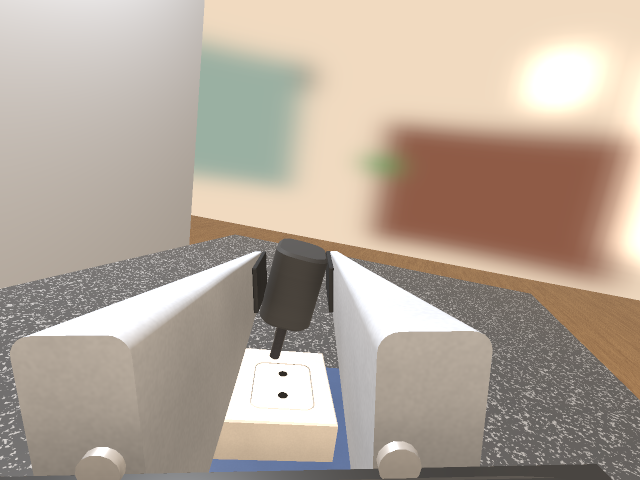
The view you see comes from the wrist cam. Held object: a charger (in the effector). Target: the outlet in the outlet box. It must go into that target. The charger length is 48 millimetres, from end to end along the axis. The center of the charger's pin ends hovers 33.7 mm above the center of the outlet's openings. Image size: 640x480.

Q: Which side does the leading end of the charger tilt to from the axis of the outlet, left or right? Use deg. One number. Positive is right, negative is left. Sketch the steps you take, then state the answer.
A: Leading end at (276,346)
30 mm back along its center line: (292,286)
If it were straight, that would be at (283,285)
The difference has a component of 9.3 px right
At about 2.23 px/mm, that's 9.3 / 2.23 = 4.2 mm
Its rear end leans asin(4.2 / 30) = 8° that way, so its leading end points left
Answer: -8

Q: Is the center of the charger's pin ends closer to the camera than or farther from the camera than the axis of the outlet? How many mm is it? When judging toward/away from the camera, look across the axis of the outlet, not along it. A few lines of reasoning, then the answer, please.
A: Leading end at (276,346), outlet at (282,384)
Gap along the axis ≈ 33.7 mm
Pushed straight in, it lands at (268,410)
Its miss has a component of 27.4 px closer to the camera
Scale that way ≈ 1.27 px/mm
Offset = 27.4 / 1.27 = 21.6 mm
Answer: 21.6 mm closer

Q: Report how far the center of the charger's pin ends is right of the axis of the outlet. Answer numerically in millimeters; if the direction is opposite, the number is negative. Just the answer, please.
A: -5.5

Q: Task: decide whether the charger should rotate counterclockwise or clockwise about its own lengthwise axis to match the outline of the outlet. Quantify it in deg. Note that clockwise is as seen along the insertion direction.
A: 5° counterclockwise
